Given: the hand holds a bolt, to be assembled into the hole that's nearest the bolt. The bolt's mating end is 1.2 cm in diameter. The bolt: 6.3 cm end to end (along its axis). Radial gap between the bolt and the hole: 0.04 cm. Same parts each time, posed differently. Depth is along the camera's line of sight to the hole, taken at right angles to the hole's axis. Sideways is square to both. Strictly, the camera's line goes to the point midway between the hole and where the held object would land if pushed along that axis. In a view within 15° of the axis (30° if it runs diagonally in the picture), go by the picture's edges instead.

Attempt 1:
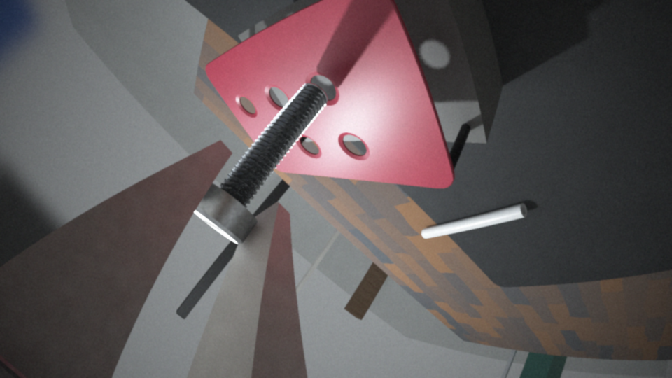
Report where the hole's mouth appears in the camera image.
[321, 89]
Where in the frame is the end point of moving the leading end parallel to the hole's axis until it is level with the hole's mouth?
[323, 86]
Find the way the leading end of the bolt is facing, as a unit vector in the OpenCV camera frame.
[0.51, -0.78, 0.37]

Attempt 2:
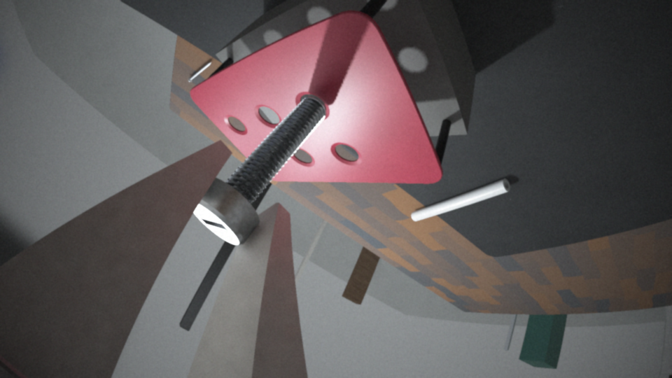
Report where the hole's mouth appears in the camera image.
[312, 106]
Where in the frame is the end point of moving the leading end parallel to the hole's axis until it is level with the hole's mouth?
[318, 102]
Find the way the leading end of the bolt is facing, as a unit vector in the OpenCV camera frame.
[0.47, -0.71, 0.52]
